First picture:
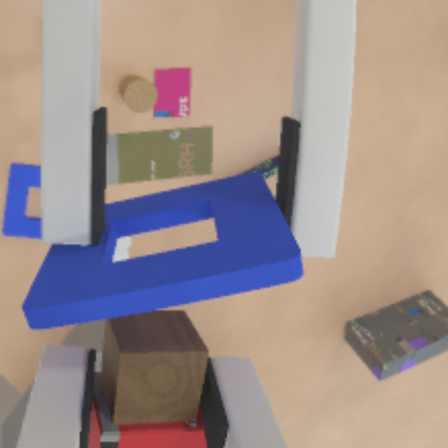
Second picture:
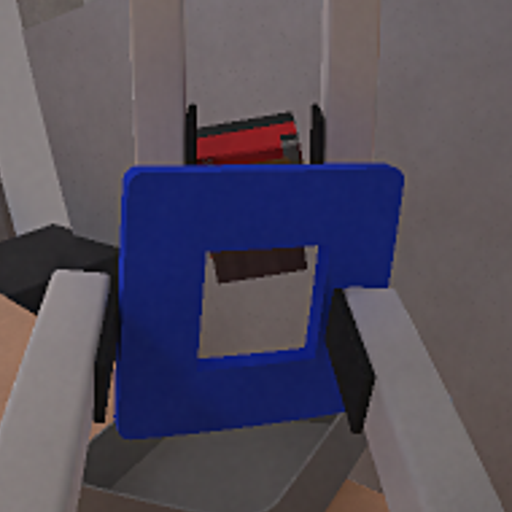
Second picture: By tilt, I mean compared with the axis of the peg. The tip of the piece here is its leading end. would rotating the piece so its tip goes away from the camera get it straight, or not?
no
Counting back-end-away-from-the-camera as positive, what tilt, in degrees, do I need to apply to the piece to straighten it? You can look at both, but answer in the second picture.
2 degrees
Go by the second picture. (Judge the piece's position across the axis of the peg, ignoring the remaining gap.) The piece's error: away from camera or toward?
Away from the camera.
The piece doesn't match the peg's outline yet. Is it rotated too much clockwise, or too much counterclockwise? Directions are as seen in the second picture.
It's rotated too much clockwise.
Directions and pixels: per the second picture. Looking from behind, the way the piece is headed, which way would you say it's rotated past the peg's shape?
Clockwise.
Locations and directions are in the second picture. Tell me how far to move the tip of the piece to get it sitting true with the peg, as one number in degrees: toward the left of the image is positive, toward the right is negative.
-20°
